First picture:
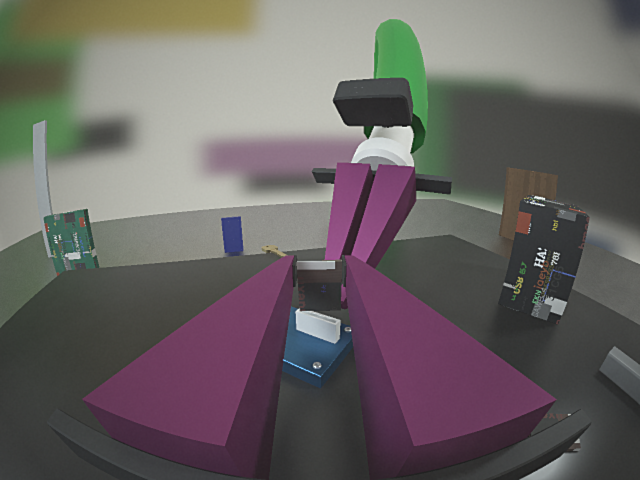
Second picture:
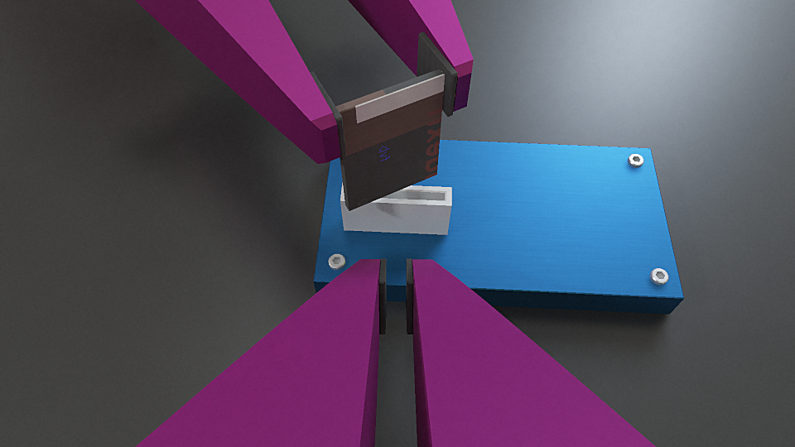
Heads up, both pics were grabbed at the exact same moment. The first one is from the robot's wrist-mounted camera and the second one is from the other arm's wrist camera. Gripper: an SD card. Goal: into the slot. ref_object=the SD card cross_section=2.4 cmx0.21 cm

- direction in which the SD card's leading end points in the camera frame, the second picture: [0.00, 0.58, 0.81]
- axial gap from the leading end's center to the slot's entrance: 3.6 mm
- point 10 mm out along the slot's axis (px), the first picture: (317, 301)
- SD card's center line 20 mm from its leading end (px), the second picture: (391, 132)
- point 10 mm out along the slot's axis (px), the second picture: (396, 169)
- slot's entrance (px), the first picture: (317, 315)
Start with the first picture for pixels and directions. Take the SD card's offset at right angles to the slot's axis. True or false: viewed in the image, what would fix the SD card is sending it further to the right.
False
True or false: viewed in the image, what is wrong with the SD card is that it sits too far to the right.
True
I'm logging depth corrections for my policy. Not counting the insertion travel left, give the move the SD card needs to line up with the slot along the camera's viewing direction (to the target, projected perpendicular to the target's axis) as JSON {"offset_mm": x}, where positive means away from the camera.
{"offset_mm": -0.7}
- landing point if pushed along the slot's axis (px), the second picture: (392, 198)
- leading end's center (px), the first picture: (320, 310)
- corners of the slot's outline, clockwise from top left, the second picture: (348, 187), (445, 192), (445, 200), (347, 195)
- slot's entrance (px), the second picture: (396, 194)
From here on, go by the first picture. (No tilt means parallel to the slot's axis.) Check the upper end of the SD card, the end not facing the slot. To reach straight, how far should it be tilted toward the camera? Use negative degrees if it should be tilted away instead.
-3°
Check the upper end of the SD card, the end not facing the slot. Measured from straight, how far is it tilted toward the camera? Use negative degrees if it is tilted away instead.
3°
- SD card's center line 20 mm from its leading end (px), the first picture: (319, 280)
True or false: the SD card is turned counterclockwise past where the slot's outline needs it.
True
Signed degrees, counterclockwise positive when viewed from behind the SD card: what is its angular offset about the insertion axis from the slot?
+31
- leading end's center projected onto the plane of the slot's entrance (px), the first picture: (320, 315)
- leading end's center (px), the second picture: (392, 190)
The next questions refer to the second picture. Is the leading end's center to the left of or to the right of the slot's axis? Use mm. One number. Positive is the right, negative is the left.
-1.1
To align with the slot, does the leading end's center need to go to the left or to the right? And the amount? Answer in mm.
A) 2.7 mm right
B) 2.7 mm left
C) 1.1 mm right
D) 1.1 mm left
C
